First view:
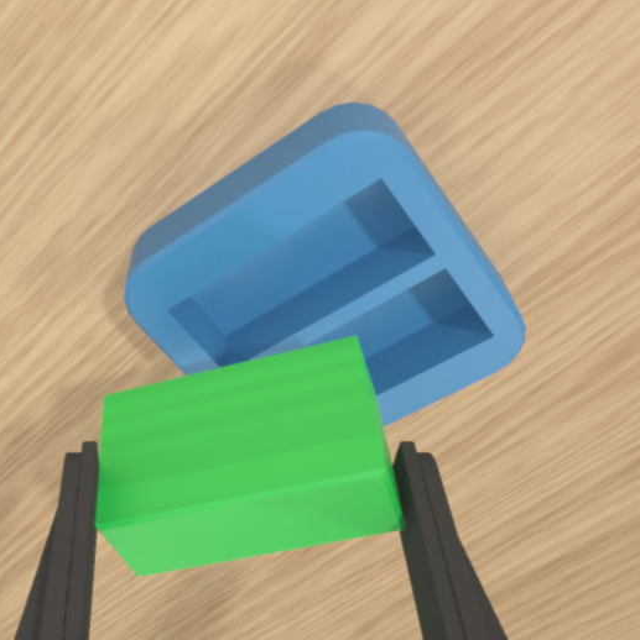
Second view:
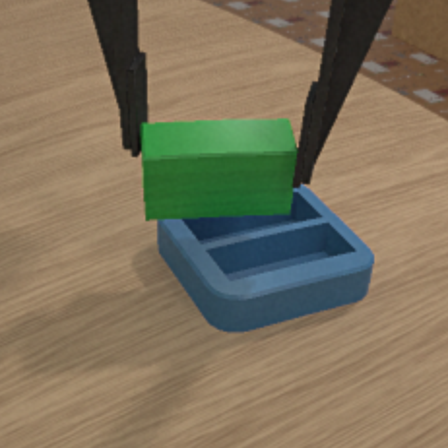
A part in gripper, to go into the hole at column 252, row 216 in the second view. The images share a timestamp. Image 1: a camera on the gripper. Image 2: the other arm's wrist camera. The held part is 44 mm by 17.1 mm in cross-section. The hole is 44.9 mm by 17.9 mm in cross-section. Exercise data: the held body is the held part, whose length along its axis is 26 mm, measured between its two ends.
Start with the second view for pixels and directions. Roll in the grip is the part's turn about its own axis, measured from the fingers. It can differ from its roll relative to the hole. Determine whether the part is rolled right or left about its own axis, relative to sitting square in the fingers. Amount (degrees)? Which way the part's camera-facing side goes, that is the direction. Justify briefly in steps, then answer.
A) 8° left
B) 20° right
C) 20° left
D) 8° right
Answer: Across its leading end, its midline runs from [146, 203] to [282, 197]
Square in the fingers, that would run from [149, 187] to [282, 213]
So it's rolled about 20° right
=> B
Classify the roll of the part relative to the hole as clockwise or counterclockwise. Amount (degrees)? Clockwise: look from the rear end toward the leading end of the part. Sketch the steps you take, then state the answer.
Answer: Across its leading end, its midline runs from [146, 203] to [282, 197]
Matched to the hole, that would run from [151, 217] to [276, 183]
So it's rolled about 18° clockwise
=> clockwise, 18°
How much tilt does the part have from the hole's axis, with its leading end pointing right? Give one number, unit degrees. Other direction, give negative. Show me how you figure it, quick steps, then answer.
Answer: Leading end at [215, 199]
20 mm back along its center line: [217, 151]
If it were straight, that would be at [216, 143]
The difference has a component of 1.7 px right
At about 3.42 px/mm, that's 1.7 / 3.42 = 0.5 mm
Its rear end leans asin(0.5 / 20) = 1° that way, so its leading end points left
=> -1
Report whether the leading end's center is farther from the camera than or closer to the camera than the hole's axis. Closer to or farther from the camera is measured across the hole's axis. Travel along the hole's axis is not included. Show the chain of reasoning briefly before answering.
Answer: The second view: leading end at [215, 199], hole at [252, 216]
The first view: leading end at [240, 393], hole at [296, 283]
Let g be the gap along the axis, d the offset away from the second view's camera, and s the offset to the right in the second view
s ≈ -12.1 mm
In the second view it looks 4.5 mm out along the axis: 0.84 g + 0.54 d + 0.01 s = 4.5
In the first view it looks 17.9 mm out along the axis: 0.54 g - 0.84 d - 0.02 s = 17.9
Solving: g = 13.5 mm, d = -12.4 mm
=> closer
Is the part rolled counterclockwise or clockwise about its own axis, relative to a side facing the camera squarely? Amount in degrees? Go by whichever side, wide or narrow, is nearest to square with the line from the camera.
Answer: counterclockwise, 8°
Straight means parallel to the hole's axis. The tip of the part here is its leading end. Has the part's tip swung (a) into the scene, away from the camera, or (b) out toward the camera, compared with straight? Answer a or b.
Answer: a
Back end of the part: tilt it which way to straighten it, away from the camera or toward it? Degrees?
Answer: Away from the camera, 12°
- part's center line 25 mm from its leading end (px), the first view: [250, 524]
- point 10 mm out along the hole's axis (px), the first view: [300, 315]
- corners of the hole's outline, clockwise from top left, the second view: [179, 216], [297, 191], [323, 217], [201, 244]
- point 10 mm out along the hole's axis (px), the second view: [253, 190]
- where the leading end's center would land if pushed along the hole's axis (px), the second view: [214, 234]
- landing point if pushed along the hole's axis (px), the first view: [240, 346]
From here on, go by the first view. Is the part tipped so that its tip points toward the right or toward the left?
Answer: Its tip points toward the left.
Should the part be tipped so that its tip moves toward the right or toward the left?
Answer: Its tip should move toward the right.
